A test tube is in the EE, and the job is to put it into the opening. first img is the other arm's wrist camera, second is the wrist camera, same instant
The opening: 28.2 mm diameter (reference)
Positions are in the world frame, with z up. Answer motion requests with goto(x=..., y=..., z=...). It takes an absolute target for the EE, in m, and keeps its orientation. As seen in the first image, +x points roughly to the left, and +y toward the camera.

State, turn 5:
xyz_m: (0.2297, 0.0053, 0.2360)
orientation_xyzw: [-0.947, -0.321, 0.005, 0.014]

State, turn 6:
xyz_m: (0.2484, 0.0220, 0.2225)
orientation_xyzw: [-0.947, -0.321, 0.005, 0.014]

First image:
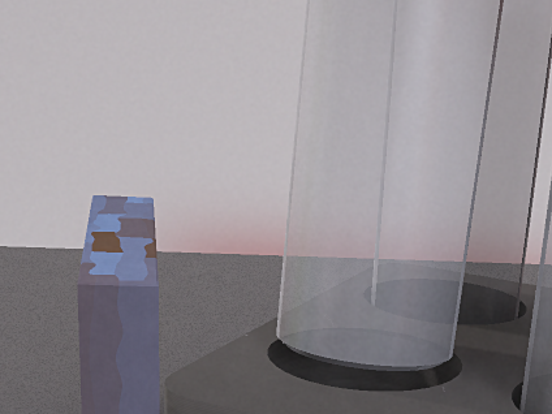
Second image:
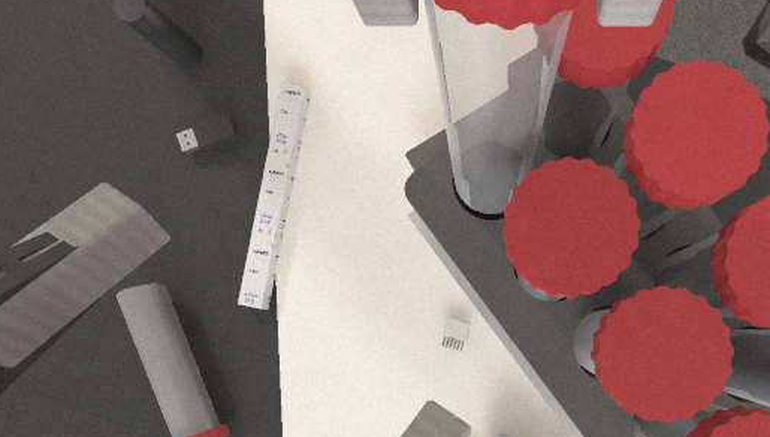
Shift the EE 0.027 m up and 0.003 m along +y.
goto(x=0.2484, y=0.0250, z=0.2495)
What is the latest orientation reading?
[-0.947, -0.321, 0.005, 0.014]
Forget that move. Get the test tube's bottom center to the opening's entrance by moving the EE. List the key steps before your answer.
Now at (0.2484, 0.0220, 0.2225)
Move by (-0.0003, -0.0001, -0.0012)
x: 0.2484 - 0.0003 = 0.2481
y: 0.0220 - 0.0001 = 0.0219
z: 0.2225 - 0.0012 = 0.2213
=> goto(x=0.2481, y=0.0219, z=0.2213)
